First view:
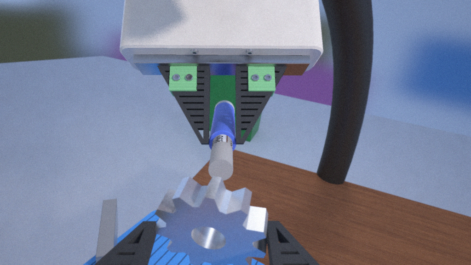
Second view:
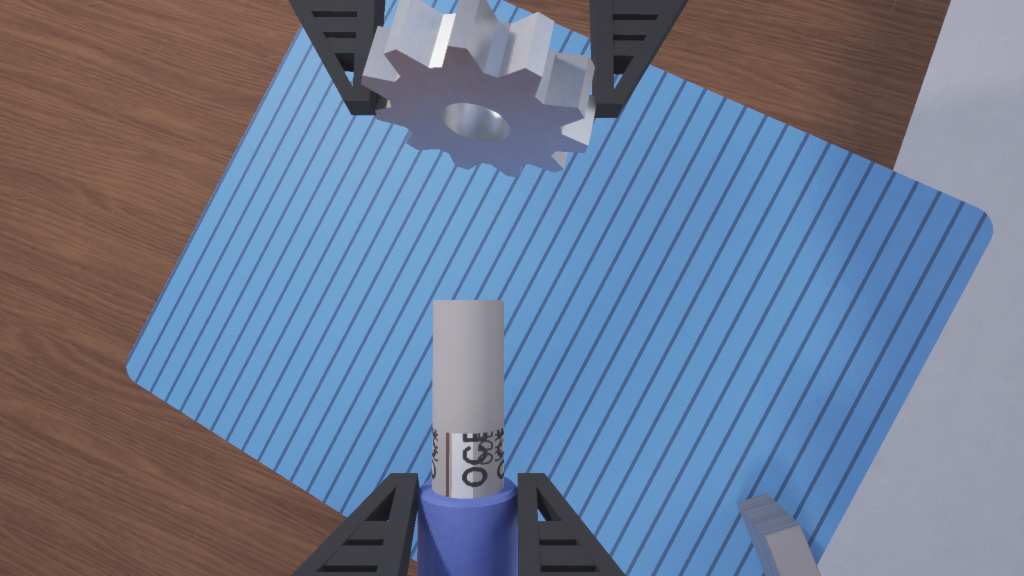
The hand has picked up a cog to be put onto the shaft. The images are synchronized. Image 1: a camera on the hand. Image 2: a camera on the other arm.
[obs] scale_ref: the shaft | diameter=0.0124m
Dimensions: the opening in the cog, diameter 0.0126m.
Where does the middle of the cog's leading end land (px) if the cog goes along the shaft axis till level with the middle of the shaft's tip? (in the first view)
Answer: (218, 172)
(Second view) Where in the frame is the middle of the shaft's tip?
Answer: (468, 300)
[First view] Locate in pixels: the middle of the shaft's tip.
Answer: (220, 170)
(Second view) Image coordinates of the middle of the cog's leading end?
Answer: (475, 123)
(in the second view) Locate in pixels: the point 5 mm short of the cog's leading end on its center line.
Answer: (481, 99)
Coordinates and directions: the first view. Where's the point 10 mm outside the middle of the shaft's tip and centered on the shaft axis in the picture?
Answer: (220, 181)
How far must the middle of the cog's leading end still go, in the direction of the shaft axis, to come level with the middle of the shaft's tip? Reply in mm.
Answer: 31.9 mm
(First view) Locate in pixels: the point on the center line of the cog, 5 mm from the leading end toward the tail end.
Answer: (211, 227)
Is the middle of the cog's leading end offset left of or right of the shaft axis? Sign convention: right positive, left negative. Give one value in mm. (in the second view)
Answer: 1.1
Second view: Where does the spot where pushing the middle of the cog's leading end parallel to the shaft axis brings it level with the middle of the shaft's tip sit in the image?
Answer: (475, 300)
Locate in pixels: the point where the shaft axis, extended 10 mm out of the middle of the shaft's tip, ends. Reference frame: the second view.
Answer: (469, 243)
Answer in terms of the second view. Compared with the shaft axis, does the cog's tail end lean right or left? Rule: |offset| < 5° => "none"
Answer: right
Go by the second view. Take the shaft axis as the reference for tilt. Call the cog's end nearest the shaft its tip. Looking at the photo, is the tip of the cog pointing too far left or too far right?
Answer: It's pointing too far left.
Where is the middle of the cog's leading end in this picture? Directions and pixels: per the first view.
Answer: (215, 216)
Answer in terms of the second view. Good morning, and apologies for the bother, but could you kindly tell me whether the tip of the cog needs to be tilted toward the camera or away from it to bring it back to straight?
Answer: Away
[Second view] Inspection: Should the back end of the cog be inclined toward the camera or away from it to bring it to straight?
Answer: The back end should be inclined 10° toward the camera.
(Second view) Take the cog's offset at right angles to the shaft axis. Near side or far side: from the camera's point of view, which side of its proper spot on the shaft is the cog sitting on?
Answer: Far side
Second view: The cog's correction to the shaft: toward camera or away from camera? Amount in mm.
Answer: Toward camera, 1.1 mm.
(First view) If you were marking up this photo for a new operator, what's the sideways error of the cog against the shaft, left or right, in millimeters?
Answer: Left, 1.0 mm
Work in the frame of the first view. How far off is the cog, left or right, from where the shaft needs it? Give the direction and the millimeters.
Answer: 1.0 mm left
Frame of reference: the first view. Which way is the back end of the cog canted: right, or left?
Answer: It's canted left.
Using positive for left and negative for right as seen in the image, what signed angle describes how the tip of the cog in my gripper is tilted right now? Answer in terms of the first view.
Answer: -11°
